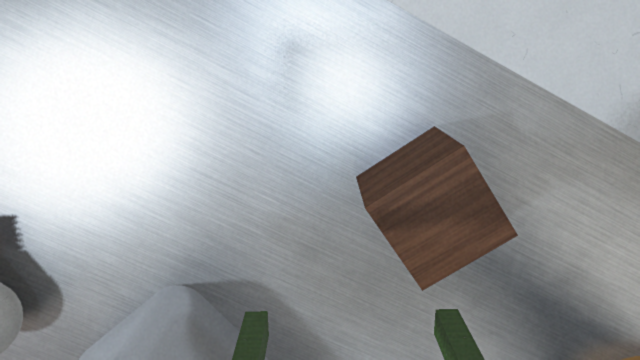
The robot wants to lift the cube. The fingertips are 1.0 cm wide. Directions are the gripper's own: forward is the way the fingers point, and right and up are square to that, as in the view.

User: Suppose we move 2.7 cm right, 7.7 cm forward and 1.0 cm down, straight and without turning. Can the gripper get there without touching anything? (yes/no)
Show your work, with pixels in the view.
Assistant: Path of the gripper's tip: (351, 320) to (392, 248)
Height above the table: 12.8 cm to 5.1 cm
After 7.6 cm, a finger hits the cube at (449, 245).
Answer: no
